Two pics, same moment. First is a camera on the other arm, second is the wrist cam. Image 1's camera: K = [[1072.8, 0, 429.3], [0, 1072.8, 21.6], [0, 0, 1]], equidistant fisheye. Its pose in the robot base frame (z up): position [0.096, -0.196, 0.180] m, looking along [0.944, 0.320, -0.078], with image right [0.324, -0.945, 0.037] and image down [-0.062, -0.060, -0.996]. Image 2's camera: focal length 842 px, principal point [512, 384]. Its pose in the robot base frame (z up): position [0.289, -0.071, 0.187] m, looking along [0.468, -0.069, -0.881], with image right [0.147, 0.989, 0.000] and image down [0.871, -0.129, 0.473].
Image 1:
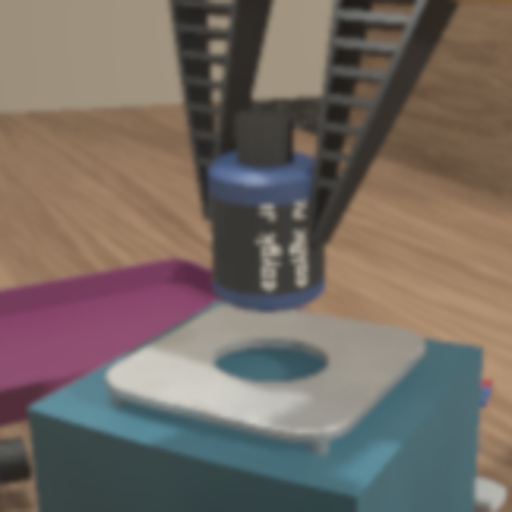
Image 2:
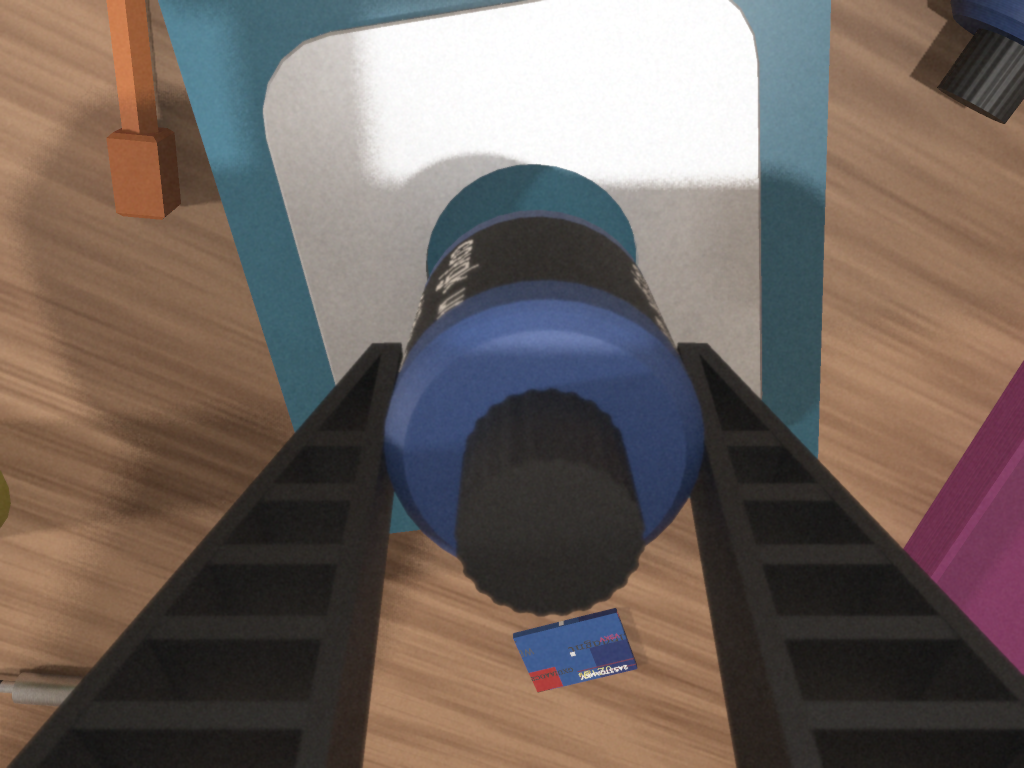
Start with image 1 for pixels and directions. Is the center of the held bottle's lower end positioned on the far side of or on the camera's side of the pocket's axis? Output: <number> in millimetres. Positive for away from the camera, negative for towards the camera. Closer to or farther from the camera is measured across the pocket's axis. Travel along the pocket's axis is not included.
-0.3
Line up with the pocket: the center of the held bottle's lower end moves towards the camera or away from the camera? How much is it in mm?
Away, 0.3 mm
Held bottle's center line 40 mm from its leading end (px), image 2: [546, 486]
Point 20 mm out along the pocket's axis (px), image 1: [270, 288]
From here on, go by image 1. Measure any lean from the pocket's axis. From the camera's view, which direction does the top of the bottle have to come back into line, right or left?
Right
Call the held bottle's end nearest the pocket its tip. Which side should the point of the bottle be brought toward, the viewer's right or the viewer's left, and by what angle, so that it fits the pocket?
The viewer's left, 2°
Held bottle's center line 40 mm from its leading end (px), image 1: [265, 145]
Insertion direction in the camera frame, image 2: [0.00, -0.47, 0.88]
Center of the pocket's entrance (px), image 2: [532, 270]
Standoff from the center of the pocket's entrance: 18.7 mm
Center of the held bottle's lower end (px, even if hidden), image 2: [535, 319]
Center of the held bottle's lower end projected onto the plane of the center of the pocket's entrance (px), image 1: [269, 359]
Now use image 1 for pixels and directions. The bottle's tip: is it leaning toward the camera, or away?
away
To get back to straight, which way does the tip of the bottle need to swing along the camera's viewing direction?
Toward the camera
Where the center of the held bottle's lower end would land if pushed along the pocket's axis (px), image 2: [532, 268]
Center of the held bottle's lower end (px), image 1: [269, 293]
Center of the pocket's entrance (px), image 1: [270, 359]
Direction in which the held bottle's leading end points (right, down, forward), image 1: [-0.01, 0.99, 0.13]
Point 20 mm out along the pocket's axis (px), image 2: [535, 326]
